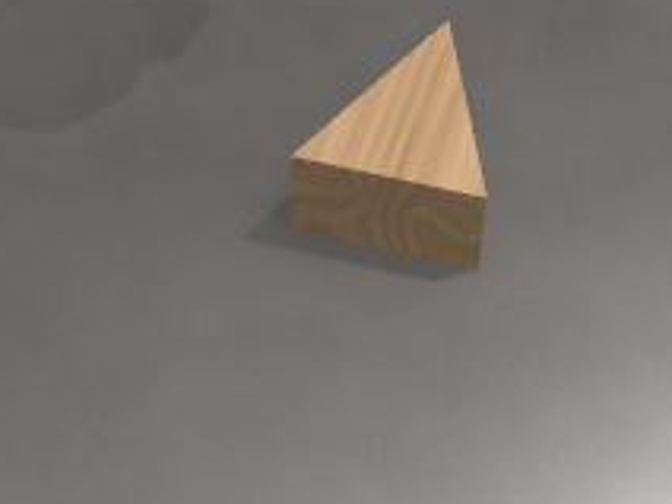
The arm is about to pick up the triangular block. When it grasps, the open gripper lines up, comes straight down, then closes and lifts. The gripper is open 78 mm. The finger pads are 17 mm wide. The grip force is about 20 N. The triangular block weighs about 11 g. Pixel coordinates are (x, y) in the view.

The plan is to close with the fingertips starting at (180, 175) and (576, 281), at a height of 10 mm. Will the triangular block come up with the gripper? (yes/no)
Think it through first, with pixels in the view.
Way in: clear.
The fingers overlap it by 10 mm from their tips.
Width at the pads: 36 mm
Once gripped, the pads press on it head-on.
Weight: about 11 g
Center of mass: (407, 157), 15 mm horizontally from the middle of where it's gripped
The pads can hold that.
Answer: yes
